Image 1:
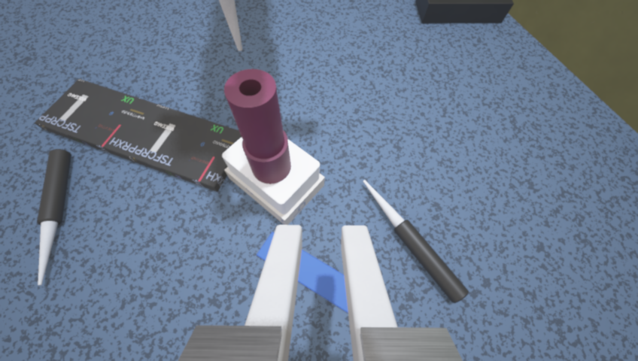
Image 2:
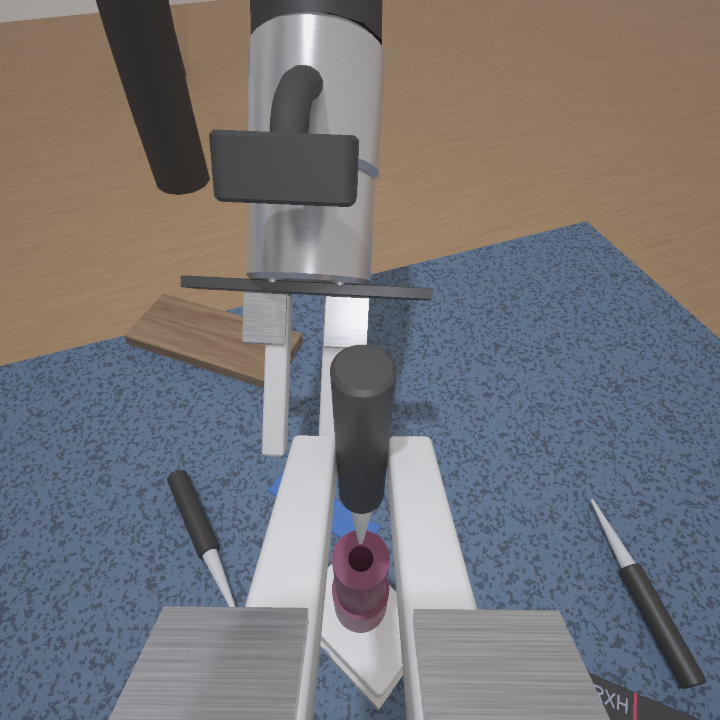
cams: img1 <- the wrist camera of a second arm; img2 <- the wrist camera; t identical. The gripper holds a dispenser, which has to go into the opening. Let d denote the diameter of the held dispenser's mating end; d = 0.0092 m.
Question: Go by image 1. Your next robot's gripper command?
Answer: It's lined up and straight, so guide it straight in.

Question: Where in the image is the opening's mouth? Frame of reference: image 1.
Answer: x=250, y=87

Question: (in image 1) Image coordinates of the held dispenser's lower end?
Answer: x=240, y=49

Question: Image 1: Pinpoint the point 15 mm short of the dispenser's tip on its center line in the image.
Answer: x=230, y=13

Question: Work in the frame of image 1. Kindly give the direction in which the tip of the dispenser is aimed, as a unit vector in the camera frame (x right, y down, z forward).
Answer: [-0.02, 0.45, 0.89]

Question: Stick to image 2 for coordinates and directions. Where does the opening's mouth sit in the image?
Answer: x=360, y=558

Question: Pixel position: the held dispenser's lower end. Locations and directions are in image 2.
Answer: x=360, y=541

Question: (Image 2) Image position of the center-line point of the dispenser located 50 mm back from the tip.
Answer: x=361, y=485

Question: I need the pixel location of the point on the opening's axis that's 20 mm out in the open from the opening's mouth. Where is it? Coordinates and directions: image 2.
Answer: x=360, y=542

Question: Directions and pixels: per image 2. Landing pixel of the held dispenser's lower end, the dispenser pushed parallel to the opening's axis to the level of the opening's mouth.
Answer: x=360, y=558

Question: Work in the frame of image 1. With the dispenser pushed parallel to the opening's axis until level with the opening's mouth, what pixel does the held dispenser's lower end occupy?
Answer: x=250, y=87
